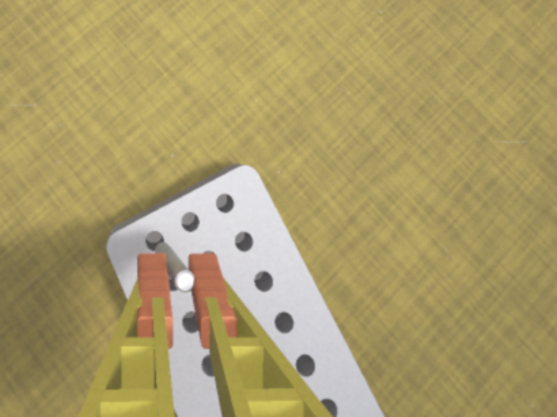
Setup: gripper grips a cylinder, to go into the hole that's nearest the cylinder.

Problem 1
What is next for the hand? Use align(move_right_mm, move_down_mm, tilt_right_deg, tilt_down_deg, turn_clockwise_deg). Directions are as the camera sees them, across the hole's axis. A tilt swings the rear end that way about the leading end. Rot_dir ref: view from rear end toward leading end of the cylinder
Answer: align(-2.6, -1.0, -7, -2, 0)
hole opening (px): (154, 241)
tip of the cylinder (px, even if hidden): (162, 250)
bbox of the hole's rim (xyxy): [145, 230, 164, 251]
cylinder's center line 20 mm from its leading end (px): (172, 264)
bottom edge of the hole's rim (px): (154, 251)
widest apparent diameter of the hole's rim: 20 px
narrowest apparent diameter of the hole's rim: 19 px
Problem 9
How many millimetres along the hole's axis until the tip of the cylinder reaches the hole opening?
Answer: Unclear from nearly end-on: roughly 4 to 27 mm. A look from the side would settle it.
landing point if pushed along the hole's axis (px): (161, 243)
